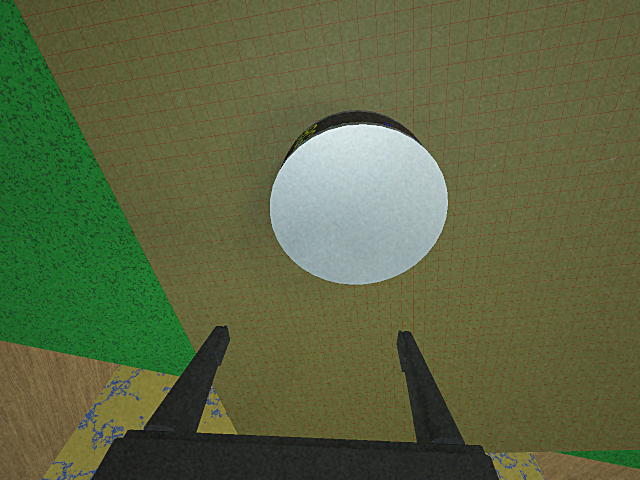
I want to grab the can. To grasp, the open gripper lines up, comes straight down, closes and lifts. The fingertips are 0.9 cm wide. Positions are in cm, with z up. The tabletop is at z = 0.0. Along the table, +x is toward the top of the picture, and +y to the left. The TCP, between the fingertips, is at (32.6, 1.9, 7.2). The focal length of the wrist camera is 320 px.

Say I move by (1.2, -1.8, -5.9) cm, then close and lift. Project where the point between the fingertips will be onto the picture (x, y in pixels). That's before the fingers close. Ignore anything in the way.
(349, 245)

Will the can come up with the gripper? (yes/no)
no
